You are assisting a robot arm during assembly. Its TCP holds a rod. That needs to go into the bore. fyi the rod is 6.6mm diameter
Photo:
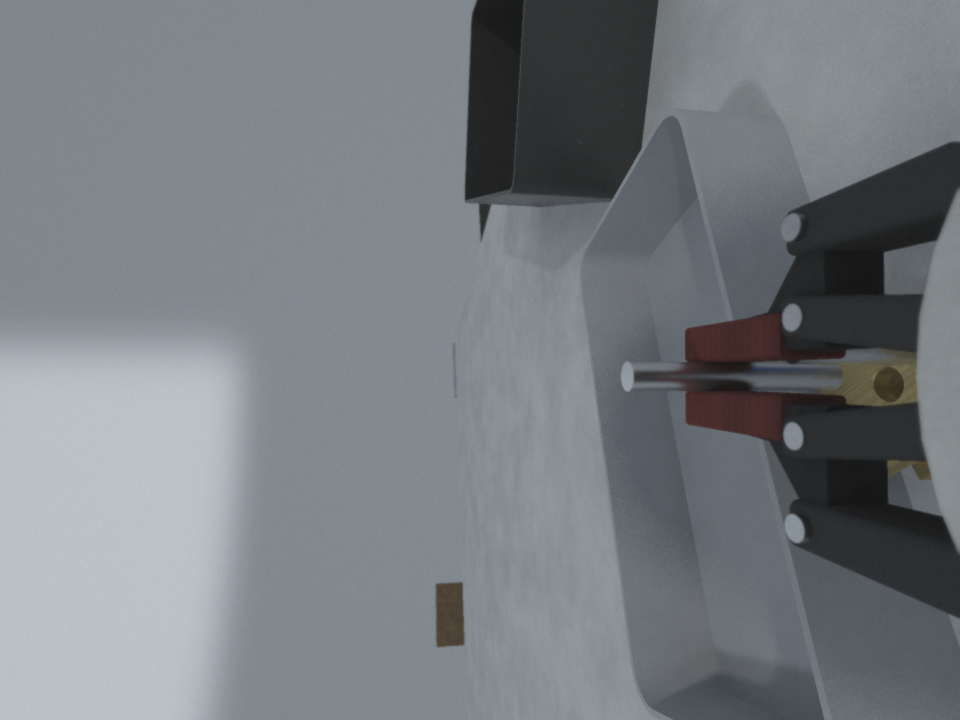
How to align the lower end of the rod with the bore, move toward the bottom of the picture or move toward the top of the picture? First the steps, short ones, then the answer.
Tip at [831, 376], bore at [887, 384]
Gap along the axis ≈ 16.0 mm
Pushed straight in, it lands at [890, 376]
Its miss has a component of 7.9 px toward the top of the picture
Scale that way ≈ 4.16 px/mm
Offset = 7.9 / 4.16 = 1.9 mm
So: Down
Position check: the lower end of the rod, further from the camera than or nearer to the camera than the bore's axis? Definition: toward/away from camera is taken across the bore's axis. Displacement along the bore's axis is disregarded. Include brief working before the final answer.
Tip at [831, 376], bore at [887, 384]
Gap along the axis ≈ 16.0 mm
Pushed straight in, it lands at [890, 376]
Its miss has a component of 3.6 px nearer to the camera
Scale that way ≈ 3.74 px/mm
Offset = 3.6 / 3.74 = 1.0 mm
So: Nearer
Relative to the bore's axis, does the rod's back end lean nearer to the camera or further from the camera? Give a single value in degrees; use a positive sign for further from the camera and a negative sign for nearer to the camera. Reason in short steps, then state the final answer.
Tip at [831, 376]
50 mm back along its center line: [630, 376]
If it were straight, that would be at [630, 375]
The difference has a component of 0.1 px further from the camera
At about 1.94 px/mm, that's 0.1 / 1.94 = 0.1 mm
Its back end leans asin(0.1 / 50) = 0° that way
So: 0
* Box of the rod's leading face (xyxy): [820, 362, 842, 390]
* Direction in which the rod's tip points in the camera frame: [0.99, 0.00, 0.15]
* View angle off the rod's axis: 48°
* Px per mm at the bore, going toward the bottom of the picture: 4.1
